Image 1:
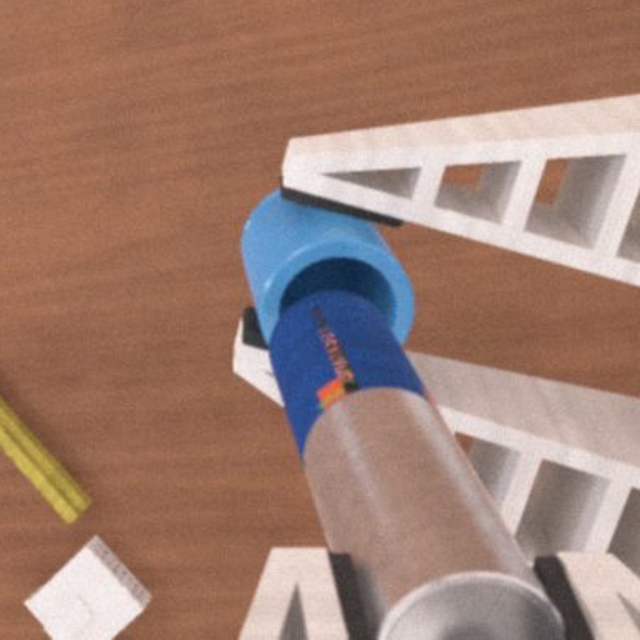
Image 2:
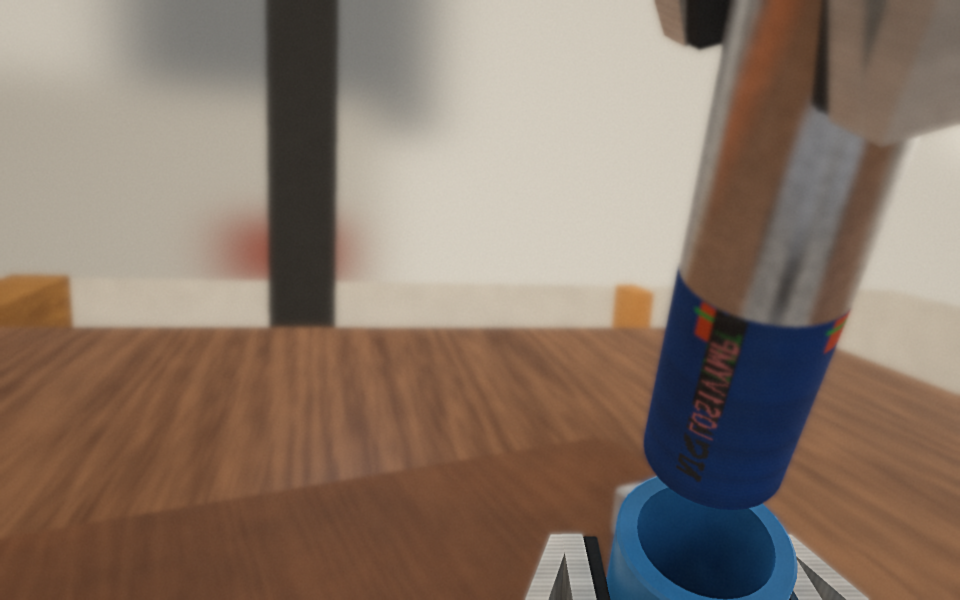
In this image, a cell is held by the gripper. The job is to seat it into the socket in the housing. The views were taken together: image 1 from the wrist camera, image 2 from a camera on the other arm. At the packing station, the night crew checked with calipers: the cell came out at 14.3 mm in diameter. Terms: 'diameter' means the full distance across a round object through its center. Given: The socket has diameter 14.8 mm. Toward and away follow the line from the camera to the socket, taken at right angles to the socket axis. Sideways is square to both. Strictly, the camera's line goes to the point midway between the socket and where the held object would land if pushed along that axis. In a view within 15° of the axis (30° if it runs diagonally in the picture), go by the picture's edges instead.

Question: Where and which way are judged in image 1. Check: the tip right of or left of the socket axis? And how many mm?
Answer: 2.5 mm left
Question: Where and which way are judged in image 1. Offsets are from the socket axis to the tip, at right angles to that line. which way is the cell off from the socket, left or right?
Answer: left
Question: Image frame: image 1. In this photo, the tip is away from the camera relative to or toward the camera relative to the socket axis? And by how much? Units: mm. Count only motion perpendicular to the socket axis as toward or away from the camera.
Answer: 1.2 mm toward
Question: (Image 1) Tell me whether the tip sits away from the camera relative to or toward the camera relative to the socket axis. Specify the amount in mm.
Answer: 1.2 mm toward
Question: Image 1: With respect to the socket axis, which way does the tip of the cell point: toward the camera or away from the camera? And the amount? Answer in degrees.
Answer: 1° toward
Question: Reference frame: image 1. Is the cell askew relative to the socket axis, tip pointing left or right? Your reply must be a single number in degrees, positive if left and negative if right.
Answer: 1
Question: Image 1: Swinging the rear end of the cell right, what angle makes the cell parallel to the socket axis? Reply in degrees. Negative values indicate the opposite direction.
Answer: -1
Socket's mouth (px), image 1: (337, 312)
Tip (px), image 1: (329, 346)
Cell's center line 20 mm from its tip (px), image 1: (370, 438)
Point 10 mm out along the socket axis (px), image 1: (353, 347)
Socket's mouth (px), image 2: (704, 537)
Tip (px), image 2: (711, 455)
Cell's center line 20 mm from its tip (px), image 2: (755, 302)
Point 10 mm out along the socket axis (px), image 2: (723, 475)
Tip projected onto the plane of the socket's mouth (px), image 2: (694, 516)
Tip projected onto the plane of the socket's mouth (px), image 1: (315, 311)
